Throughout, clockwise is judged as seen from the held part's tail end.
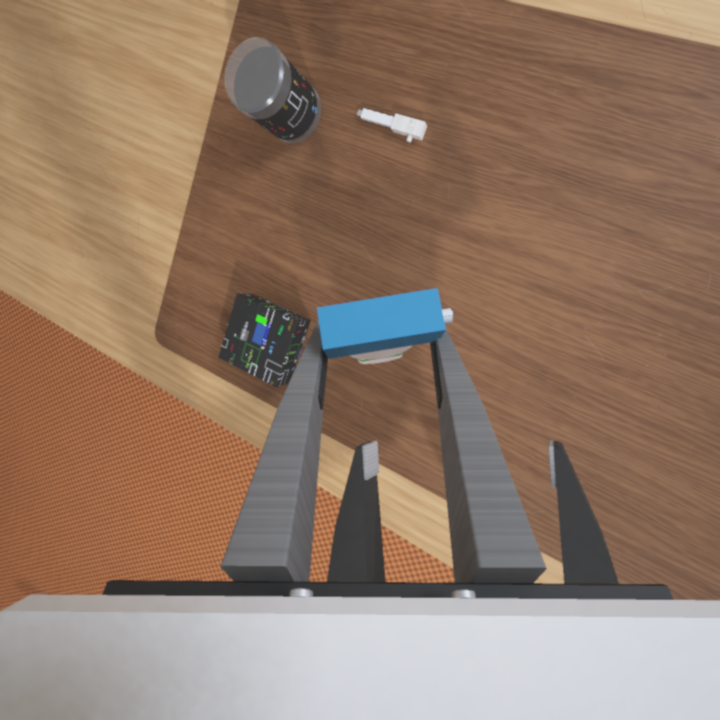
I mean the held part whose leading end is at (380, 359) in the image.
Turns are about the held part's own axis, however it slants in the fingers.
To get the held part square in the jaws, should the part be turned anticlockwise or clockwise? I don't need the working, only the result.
Clockwise
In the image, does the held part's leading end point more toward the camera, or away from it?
Away
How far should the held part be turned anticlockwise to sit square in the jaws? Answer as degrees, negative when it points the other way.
-9
